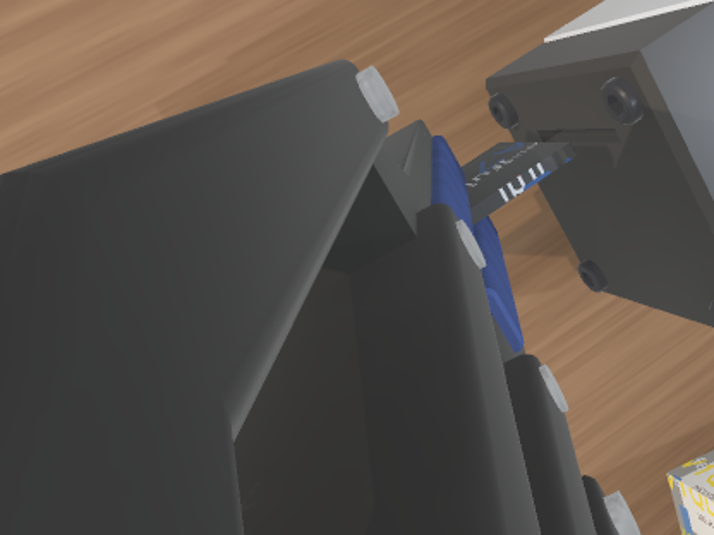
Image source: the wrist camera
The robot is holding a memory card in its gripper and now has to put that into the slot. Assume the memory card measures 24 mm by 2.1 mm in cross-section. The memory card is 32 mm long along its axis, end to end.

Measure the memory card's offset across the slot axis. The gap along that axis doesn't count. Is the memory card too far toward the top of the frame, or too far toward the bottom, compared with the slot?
Too far toward the top
